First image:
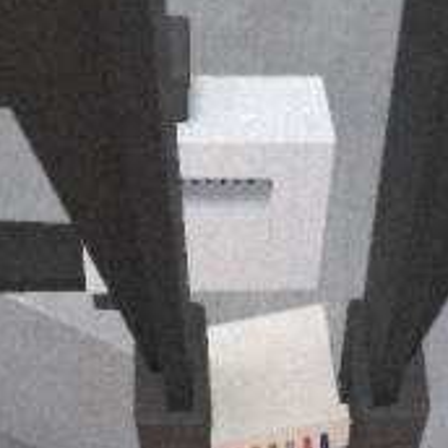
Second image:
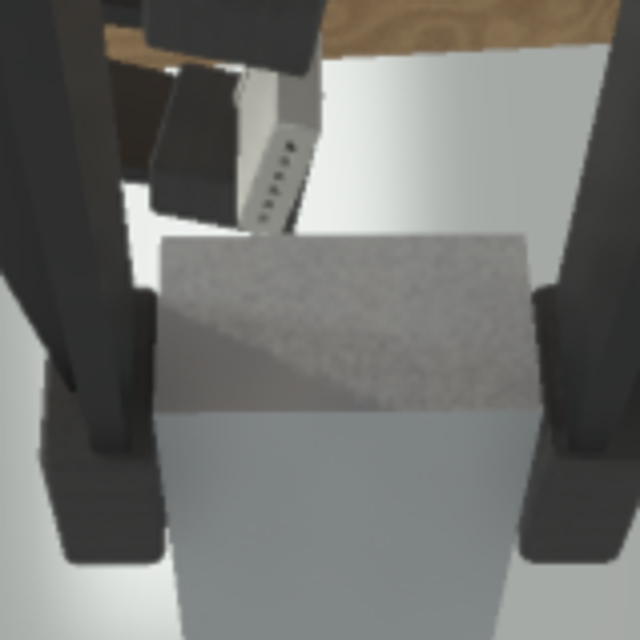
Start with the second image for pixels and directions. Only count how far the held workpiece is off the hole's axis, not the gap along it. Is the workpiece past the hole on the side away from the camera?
Yes
